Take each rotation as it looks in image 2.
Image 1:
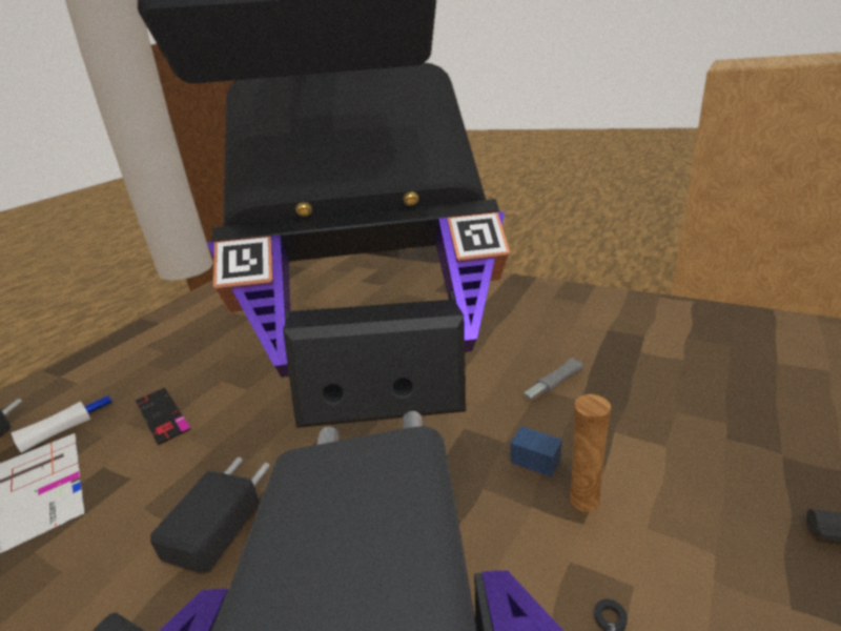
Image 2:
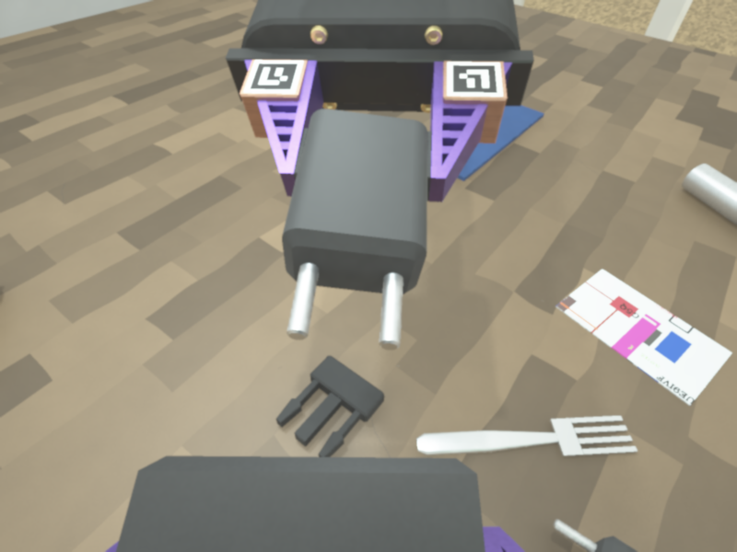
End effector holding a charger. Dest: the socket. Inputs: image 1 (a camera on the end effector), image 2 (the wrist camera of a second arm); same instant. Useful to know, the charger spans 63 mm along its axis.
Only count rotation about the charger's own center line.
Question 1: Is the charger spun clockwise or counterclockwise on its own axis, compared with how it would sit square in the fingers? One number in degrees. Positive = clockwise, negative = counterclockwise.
8
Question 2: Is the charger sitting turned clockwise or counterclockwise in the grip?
Clockwise
